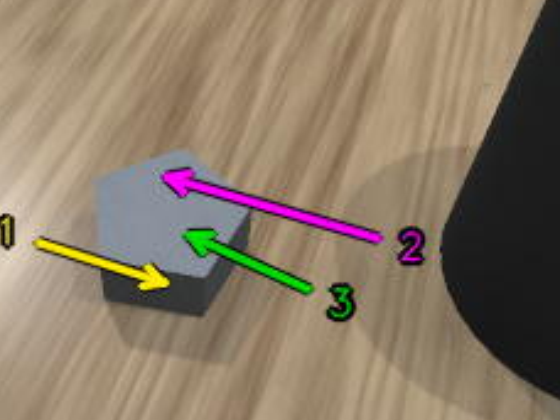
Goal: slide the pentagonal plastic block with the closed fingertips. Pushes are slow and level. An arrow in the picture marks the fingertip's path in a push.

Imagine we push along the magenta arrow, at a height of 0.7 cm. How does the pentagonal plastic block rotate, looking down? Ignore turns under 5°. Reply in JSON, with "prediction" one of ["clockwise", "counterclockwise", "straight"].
{"prediction": "counterclockwise"}
